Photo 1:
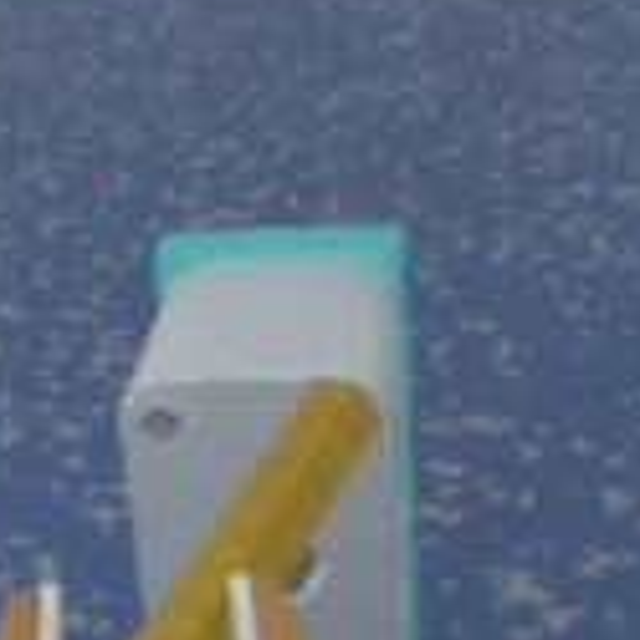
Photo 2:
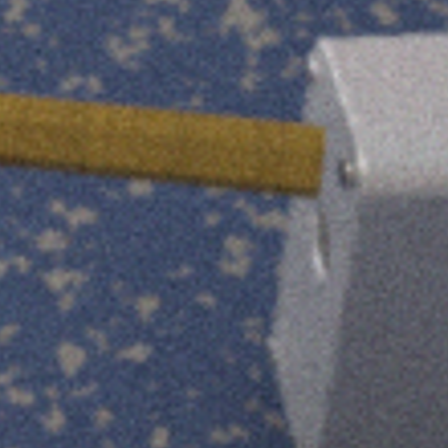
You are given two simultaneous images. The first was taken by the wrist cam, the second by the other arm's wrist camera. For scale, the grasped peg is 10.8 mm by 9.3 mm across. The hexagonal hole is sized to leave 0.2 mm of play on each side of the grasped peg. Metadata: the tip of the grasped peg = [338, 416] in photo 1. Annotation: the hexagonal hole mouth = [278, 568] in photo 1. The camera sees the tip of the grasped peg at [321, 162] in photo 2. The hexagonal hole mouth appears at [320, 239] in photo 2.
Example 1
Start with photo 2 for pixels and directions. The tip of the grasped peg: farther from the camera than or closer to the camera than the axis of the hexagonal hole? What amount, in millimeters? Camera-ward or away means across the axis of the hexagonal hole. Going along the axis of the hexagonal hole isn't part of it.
24 mm closer
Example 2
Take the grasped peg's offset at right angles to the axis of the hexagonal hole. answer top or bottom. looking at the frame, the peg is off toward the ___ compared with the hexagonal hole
top
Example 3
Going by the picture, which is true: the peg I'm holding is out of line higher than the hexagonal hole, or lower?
higher
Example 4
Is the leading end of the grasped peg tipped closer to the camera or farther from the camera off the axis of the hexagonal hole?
closer
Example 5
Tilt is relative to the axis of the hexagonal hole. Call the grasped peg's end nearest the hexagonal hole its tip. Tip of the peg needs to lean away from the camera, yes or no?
Yes
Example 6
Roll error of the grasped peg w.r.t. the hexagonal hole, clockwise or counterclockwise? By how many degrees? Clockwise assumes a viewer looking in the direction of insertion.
1° clockwise
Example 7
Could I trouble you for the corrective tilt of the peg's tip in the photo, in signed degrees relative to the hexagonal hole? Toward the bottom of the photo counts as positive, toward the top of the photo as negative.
-9°
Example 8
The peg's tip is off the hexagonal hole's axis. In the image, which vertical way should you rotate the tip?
Up
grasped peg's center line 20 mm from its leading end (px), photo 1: [287, 495]
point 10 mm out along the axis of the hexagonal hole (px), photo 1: [270, 609]
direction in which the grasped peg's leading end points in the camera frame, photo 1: [0.41, -0.56, 0.72]
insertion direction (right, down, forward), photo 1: [0.19, -0.57, 0.80]
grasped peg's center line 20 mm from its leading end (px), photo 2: [182, 148]
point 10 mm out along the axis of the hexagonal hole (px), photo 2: [257, 242]
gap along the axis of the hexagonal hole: 5 mm
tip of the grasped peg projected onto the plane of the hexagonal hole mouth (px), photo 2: [354, 161]
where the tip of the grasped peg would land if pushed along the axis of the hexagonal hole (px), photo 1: [341, 399]
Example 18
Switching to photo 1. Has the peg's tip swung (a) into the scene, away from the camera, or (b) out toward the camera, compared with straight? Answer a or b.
b
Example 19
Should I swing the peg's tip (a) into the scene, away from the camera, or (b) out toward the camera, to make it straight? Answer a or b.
a
